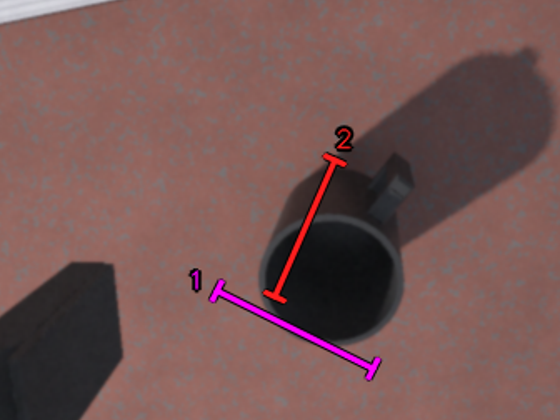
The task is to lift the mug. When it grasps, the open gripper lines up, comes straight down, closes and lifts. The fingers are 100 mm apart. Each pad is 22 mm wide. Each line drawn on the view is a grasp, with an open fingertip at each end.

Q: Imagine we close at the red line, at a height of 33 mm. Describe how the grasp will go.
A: It's held firmly, and lifts cleanly.
